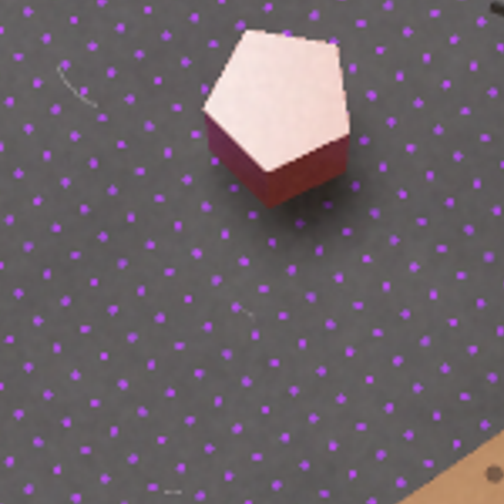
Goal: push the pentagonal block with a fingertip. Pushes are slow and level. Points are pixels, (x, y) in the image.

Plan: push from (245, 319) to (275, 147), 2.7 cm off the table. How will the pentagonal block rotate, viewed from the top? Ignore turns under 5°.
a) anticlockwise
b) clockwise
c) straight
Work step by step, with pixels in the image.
In the image, it goes mostly up.
The center of mass is at (281, 118). Projected to the push's height, it's at (281, 111).
The push's line passes through the center of mass.
Pushing up, through the center of mass, slides it with almost no turn.
Answer: c
